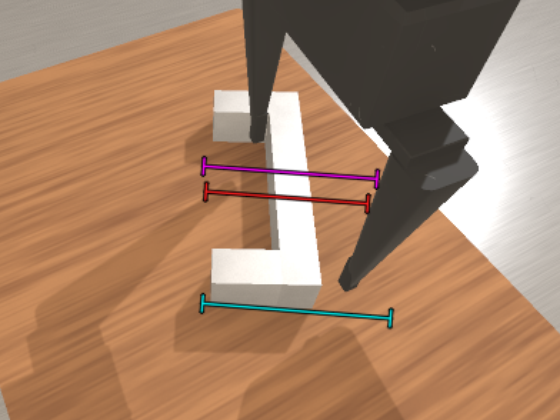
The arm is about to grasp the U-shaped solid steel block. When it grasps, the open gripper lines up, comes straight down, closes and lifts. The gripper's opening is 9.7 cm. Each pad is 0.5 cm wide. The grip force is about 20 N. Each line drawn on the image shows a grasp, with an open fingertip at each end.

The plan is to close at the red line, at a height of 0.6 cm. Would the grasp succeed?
Yes
